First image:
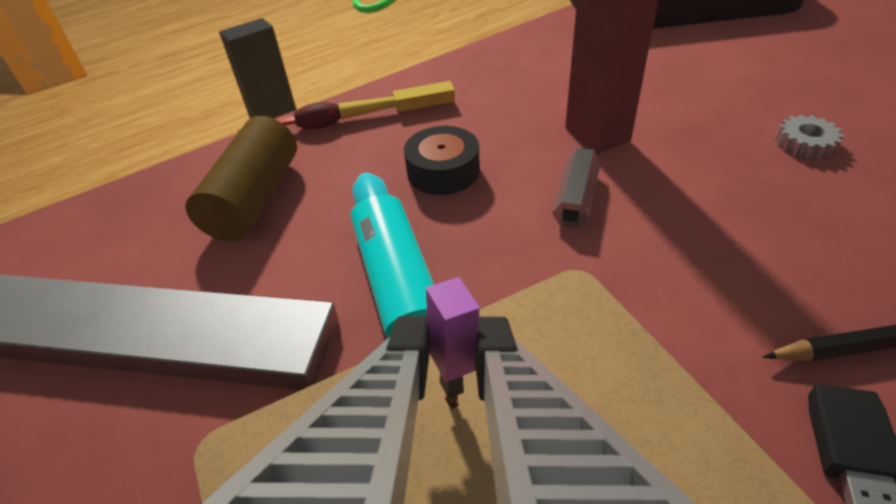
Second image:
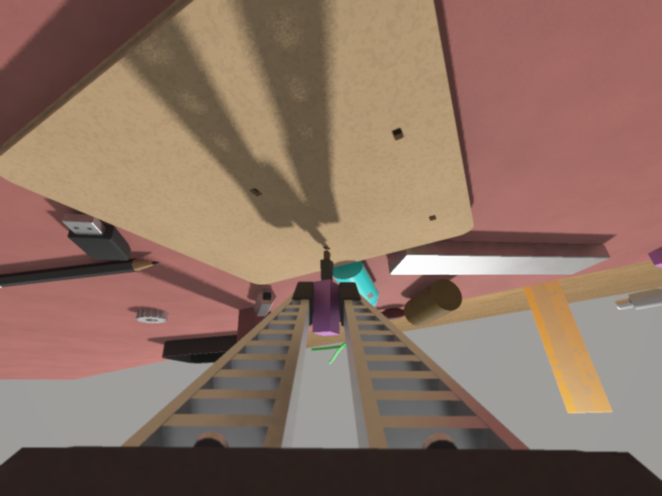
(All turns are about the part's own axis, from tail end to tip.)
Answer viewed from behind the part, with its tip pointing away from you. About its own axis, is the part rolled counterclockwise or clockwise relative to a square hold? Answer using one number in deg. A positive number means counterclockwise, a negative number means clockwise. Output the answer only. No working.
25

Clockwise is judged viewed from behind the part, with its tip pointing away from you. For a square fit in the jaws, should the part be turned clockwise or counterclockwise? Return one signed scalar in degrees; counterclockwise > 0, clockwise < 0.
-25

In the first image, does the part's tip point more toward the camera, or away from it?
Away

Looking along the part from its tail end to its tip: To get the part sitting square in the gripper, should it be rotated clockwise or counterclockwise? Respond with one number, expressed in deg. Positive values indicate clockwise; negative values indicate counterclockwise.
25

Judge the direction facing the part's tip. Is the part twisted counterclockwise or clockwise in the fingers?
Clockwise
